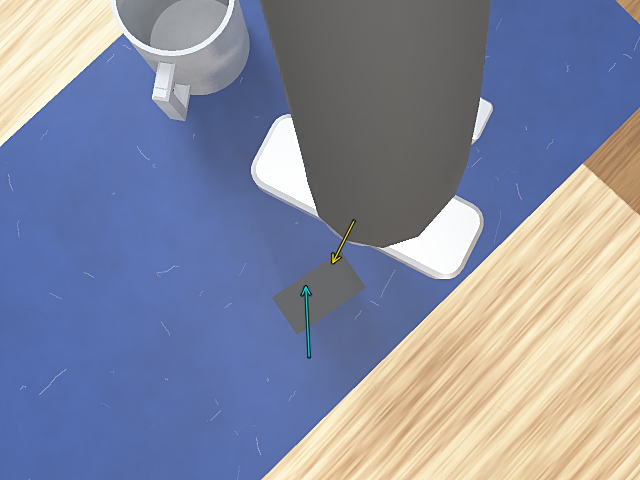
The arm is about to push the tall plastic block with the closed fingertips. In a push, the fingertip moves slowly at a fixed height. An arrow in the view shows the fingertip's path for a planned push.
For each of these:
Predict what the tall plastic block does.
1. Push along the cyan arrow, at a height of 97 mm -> It starts to tip over.
